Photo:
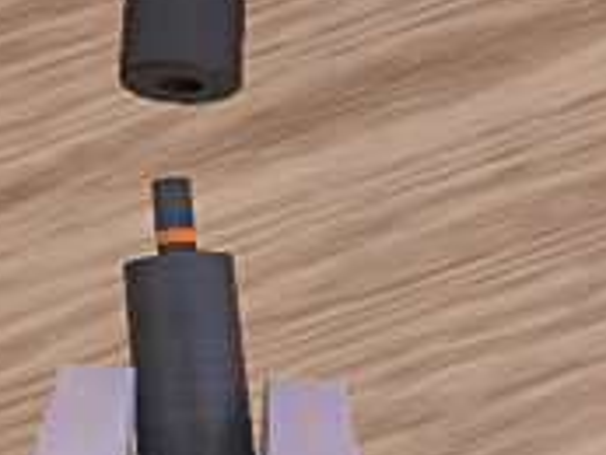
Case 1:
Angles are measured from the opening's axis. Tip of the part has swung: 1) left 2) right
1

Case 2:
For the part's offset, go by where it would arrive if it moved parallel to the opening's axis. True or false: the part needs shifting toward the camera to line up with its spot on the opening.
True
